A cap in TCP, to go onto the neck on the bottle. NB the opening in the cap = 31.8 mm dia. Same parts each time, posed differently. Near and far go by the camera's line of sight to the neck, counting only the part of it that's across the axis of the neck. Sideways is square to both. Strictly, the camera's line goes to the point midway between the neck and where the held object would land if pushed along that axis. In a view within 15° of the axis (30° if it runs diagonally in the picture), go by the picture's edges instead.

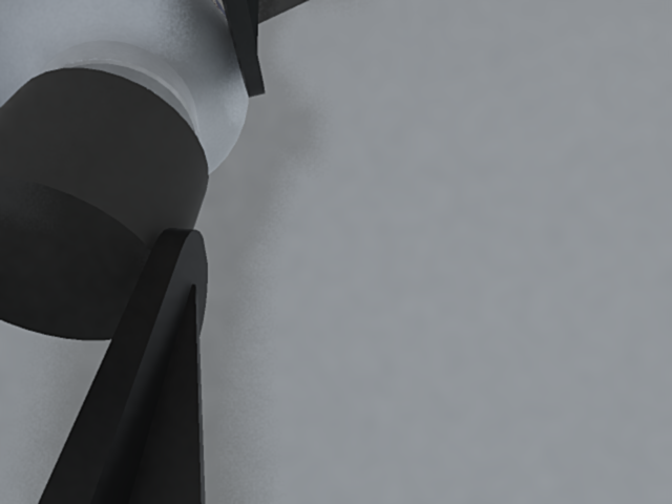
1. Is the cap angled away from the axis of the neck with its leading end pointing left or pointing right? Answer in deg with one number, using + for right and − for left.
+12
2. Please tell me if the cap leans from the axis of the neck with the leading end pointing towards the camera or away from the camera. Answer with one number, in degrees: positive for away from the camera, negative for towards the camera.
-14
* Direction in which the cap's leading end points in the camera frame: [0.03, -0.71, 0.70]
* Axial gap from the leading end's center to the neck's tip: 6.2 mm

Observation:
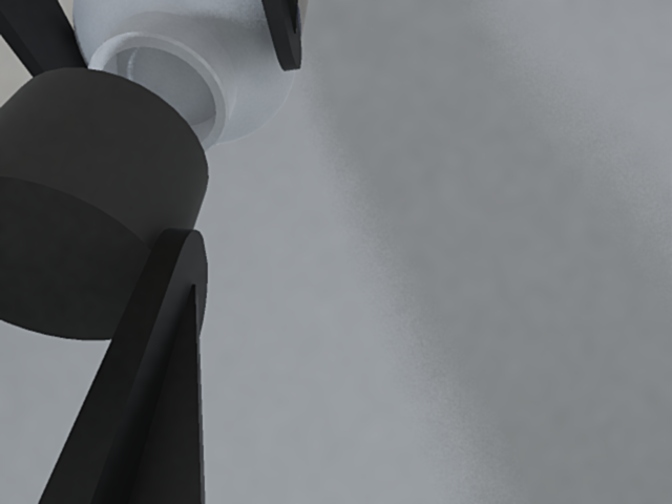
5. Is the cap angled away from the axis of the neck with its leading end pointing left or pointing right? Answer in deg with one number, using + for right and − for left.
0
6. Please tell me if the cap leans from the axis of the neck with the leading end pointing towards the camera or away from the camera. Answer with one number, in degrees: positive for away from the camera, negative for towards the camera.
0
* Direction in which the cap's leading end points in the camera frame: [0.03, -0.71, 0.70]
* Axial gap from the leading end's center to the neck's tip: 26.4 mm
